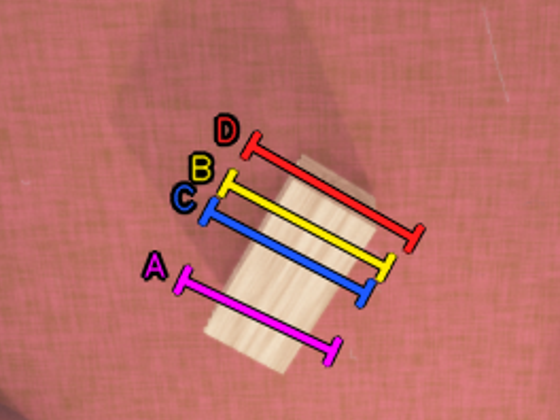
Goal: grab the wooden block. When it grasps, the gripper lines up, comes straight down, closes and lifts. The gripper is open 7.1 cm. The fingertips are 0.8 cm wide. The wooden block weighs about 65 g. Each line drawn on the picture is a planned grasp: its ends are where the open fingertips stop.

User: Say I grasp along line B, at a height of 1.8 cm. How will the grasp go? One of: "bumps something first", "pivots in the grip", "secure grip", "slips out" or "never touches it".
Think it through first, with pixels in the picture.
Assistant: Open fingertips: [227, 183] and [385, 267]
Way in: clear.
The fingers overlap it by 2.8 cm from their tips.
Width at the pads: 3.4 cm
Once gripped, the pads press on it head-on.
Weight: about 65 g
Center of mass: [292, 261], 1.4 cm horizontally from the middle of where it's gripped
The pads can hold that.
Answer: secure grip
